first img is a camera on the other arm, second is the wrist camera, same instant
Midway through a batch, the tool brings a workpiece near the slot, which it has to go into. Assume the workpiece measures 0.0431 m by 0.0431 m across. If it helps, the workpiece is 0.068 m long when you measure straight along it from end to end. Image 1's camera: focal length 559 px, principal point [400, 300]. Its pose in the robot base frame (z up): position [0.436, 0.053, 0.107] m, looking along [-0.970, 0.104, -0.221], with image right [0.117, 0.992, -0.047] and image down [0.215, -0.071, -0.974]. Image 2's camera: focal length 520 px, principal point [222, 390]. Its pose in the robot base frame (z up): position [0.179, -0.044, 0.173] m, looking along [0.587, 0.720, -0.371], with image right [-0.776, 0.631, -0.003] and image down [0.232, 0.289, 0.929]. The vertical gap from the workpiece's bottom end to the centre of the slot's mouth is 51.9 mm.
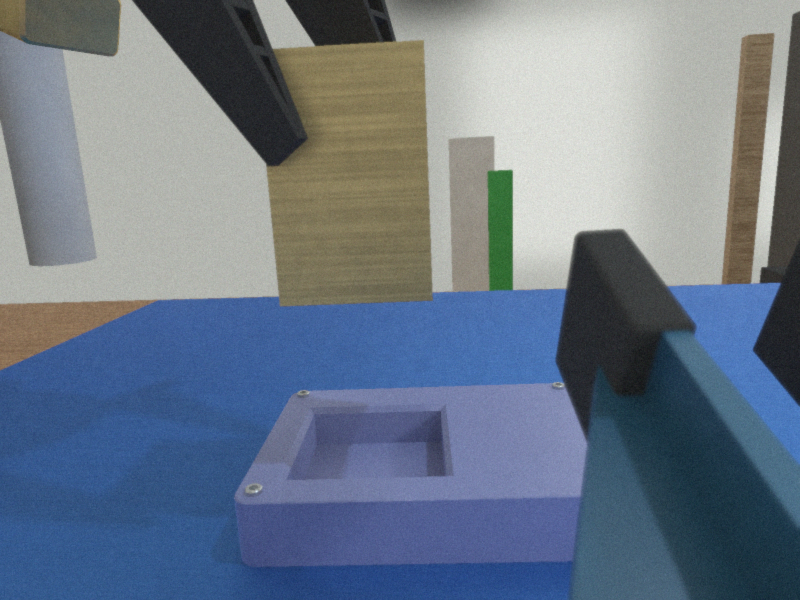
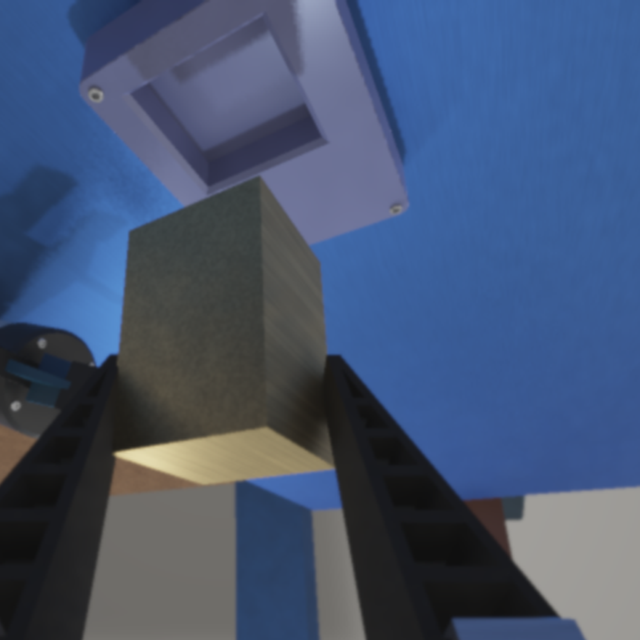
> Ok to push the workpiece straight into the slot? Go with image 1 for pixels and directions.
Yes. It's lined up and straight, so push it straight in.
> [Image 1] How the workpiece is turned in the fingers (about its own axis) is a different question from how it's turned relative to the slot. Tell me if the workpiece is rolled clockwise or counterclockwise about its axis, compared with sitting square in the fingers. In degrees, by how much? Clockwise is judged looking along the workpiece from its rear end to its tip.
counterclockwise, 30 deg
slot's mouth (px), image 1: [371, 437]
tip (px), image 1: [363, 288]
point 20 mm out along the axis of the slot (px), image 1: [368, 381]
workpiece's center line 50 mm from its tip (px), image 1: [353, 123]
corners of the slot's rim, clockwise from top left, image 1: [313, 409], [440, 405], [446, 472], [284, 476]
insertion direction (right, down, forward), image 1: [0.05, 0.97, 0.22]
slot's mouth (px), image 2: [230, 120]
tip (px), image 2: [228, 246]
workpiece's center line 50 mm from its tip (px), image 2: [228, 398]
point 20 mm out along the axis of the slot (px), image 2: [230, 165]
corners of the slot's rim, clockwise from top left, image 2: [129, 98], [262, 20], [322, 141], [207, 191]
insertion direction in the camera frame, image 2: [0.00, -0.93, 0.37]
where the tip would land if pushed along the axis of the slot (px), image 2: [228, 122]
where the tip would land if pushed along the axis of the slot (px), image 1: [372, 438]
